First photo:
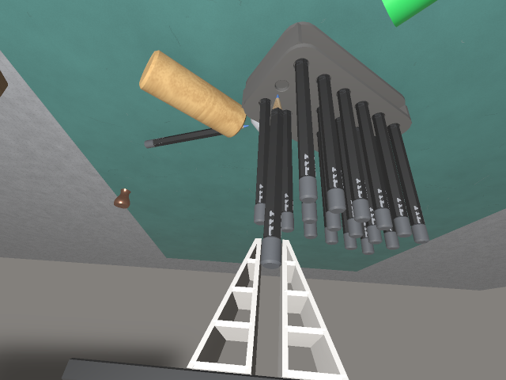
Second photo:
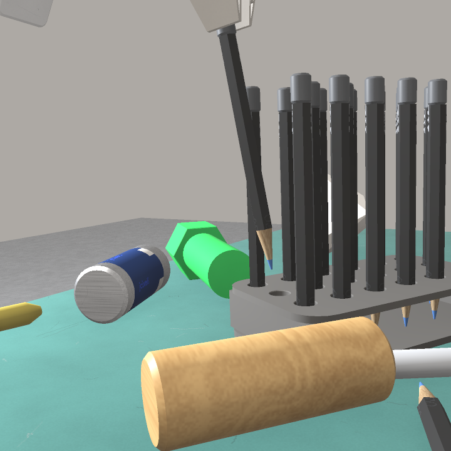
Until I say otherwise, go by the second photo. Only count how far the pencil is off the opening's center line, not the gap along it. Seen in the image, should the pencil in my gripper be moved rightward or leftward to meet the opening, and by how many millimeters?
Rightward, 3.6 mm
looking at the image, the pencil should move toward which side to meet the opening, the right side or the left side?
the right side
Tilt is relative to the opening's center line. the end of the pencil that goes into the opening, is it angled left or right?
right
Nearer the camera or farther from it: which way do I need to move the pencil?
Farther from it.
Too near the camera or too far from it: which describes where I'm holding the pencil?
Too near the camera.
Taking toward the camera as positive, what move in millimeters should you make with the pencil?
-1.8 mm
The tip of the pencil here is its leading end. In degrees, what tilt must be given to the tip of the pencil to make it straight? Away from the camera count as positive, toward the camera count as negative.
+2°
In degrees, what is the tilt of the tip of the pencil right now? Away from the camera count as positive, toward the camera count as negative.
-2°
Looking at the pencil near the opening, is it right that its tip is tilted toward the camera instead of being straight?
Yes
